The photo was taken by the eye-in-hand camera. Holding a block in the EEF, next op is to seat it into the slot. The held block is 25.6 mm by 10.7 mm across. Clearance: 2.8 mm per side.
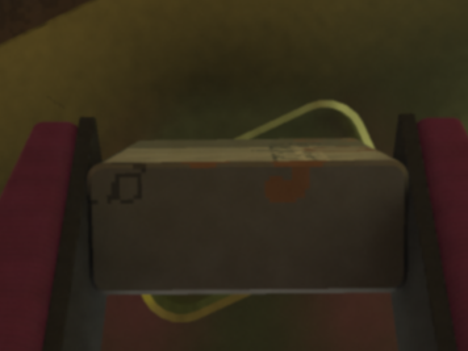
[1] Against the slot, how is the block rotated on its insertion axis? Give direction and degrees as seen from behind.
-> Clockwise 24.6°
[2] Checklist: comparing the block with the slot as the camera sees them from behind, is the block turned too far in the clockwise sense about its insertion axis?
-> Yes
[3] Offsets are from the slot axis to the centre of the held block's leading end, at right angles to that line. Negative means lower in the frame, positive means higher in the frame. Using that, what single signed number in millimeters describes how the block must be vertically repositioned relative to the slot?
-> -4.0 mm
